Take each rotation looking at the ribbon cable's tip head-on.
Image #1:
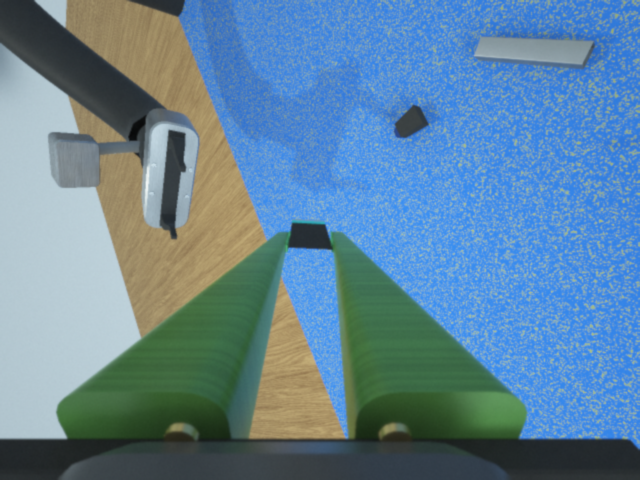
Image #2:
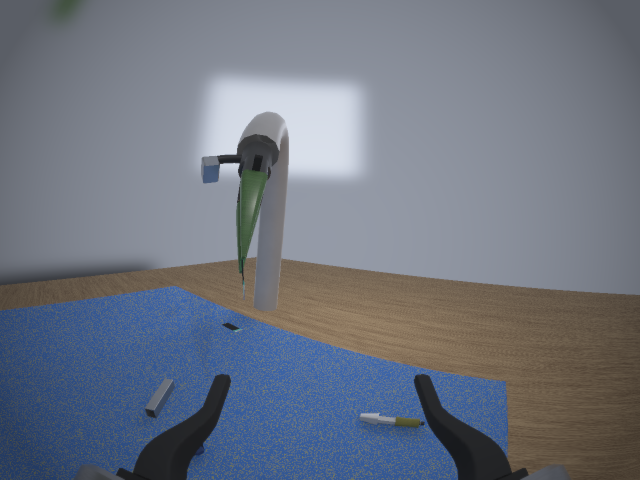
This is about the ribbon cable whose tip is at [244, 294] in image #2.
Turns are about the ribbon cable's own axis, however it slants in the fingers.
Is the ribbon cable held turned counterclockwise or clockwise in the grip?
Counterclockwise
